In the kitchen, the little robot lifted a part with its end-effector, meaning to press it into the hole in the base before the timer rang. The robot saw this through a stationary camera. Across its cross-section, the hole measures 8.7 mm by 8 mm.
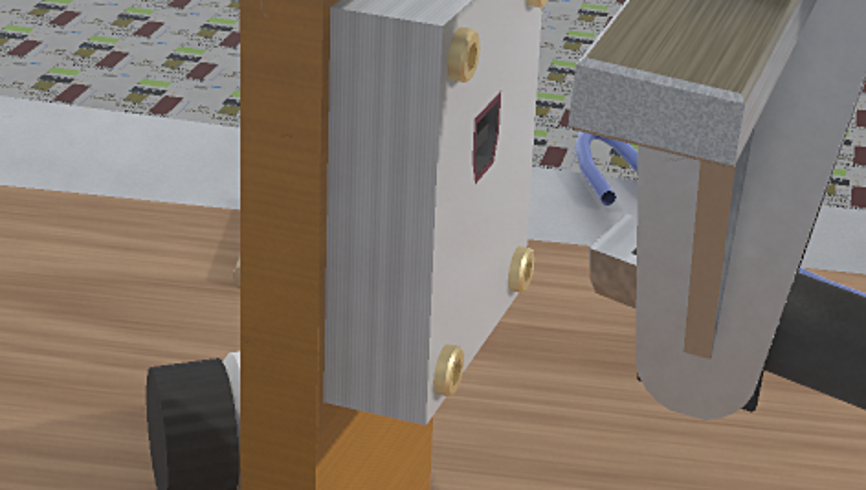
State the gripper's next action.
Swing the part's rear end 8.2° up in the image and 14.7° away from the camera, pivoting on its tip. Turn it 10.4° clockwise, as seen from its rear end. Move the part 11.4 mm up in the image and 24.7 mm away from the camera. Then slide it straight in.
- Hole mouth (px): (486, 139)
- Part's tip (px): (606, 255)
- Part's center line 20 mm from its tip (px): (757, 312)
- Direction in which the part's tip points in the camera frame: [-0.83, -0.27, 0.49]
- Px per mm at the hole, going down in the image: 7.4
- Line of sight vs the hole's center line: 73.6°
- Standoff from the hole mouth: 24.4 mm
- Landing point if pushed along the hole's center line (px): (412, 217)
